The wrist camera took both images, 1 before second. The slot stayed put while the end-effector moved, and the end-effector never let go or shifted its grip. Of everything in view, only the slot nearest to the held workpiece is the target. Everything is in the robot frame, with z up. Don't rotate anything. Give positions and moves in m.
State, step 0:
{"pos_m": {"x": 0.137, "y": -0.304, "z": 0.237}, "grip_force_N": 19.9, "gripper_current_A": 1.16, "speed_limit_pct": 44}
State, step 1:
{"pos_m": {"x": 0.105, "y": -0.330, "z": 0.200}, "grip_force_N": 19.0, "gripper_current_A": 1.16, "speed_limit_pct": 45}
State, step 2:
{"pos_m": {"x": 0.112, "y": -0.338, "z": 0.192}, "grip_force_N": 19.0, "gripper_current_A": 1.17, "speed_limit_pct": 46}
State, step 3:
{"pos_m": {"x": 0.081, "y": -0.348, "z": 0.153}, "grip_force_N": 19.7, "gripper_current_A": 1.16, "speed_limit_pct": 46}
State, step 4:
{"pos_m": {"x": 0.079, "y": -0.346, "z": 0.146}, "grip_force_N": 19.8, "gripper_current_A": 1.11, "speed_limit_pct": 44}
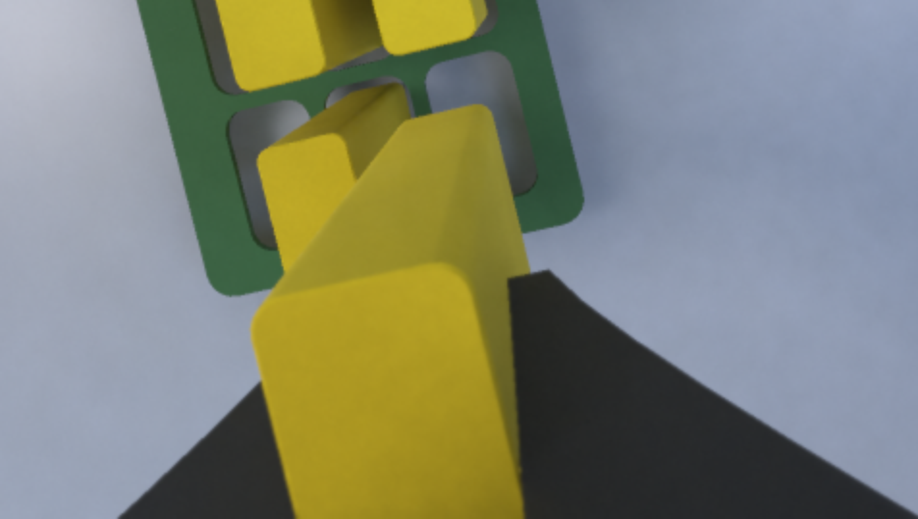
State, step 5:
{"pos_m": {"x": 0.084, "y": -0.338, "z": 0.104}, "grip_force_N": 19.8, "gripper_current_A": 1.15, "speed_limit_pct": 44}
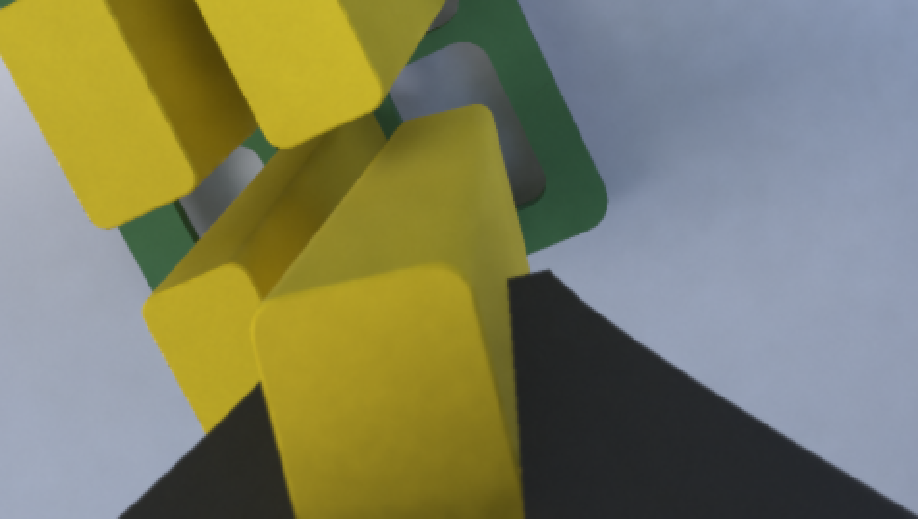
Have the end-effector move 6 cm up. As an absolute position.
{"x": 0.084, "y": -0.338, "z": 0.164}
